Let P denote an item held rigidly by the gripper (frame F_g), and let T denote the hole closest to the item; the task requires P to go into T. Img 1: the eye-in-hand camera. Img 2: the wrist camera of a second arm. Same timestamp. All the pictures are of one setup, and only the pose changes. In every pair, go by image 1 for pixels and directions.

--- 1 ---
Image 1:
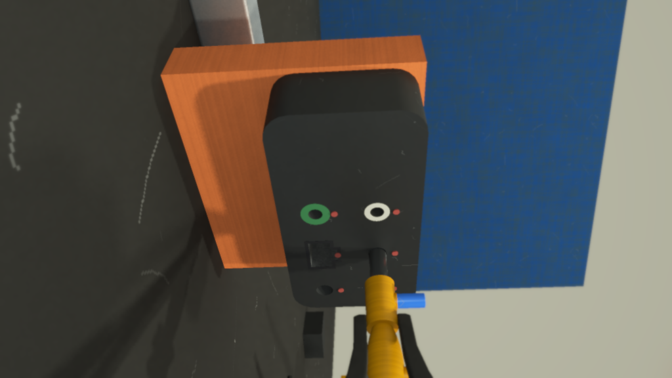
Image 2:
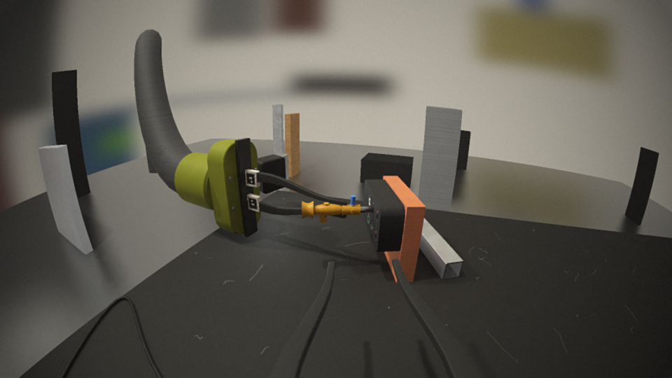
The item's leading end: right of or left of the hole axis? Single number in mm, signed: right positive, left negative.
0.0

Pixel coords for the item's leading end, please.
(377, 253)

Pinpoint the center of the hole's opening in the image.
(377, 253)

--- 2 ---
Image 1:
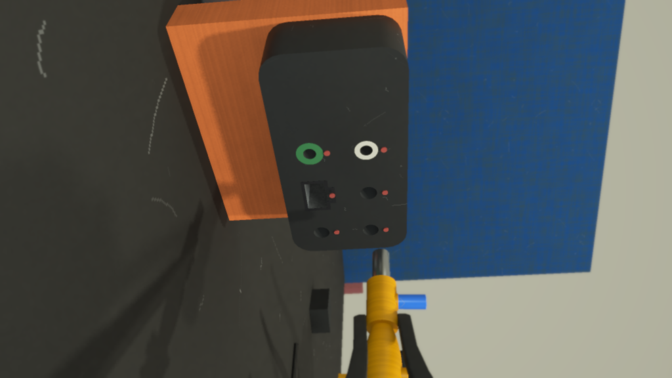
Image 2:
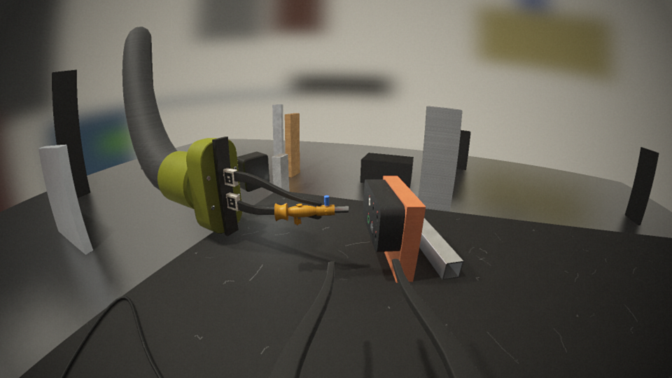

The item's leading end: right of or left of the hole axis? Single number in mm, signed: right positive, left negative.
2.7

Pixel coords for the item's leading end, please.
(380, 253)

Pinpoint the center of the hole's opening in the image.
(368, 193)

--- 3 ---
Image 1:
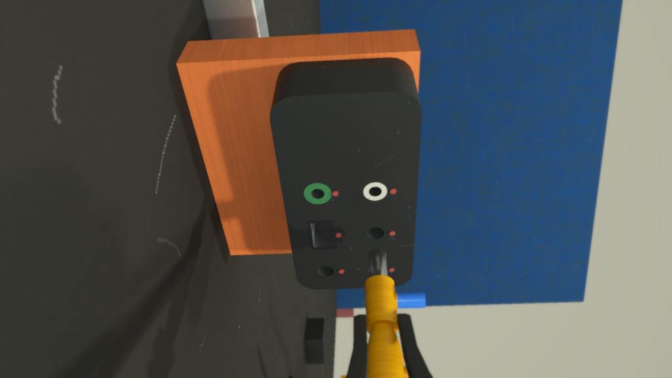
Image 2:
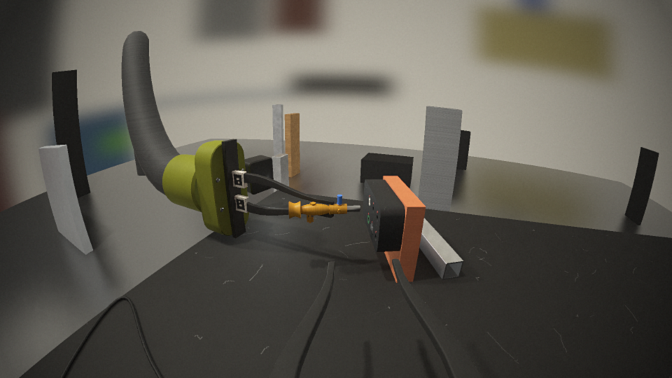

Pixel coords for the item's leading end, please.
(377, 253)

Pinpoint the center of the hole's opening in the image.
(375, 233)

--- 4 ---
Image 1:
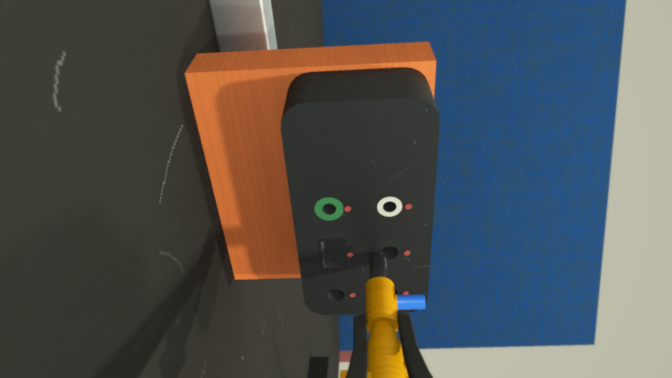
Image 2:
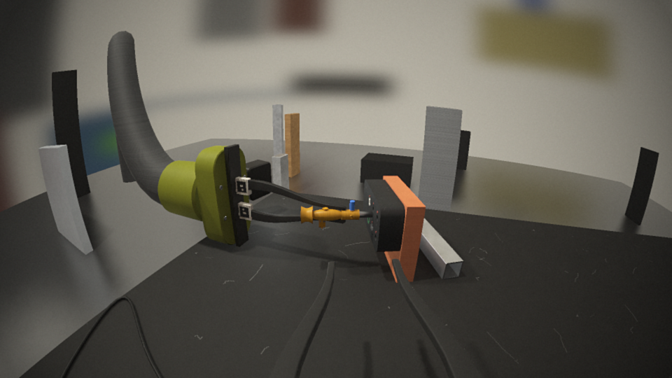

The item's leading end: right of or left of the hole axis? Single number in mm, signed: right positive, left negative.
-4.2

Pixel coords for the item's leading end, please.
(377, 260)

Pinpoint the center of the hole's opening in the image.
(389, 253)

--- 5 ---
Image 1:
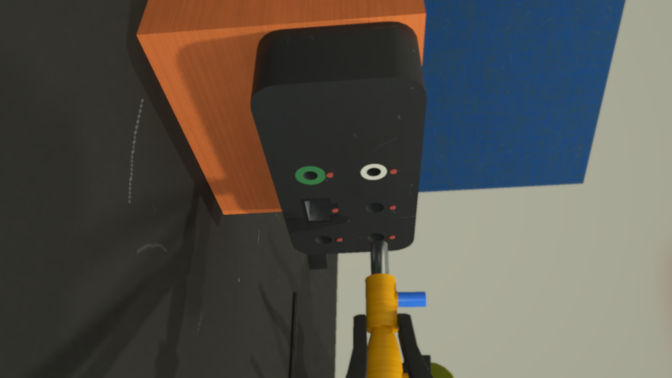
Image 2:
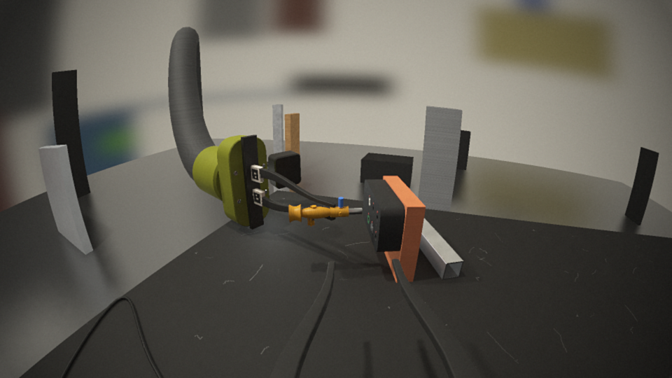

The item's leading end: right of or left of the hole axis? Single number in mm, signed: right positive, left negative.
0.5

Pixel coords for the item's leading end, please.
(378, 244)

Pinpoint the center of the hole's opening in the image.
(374, 207)
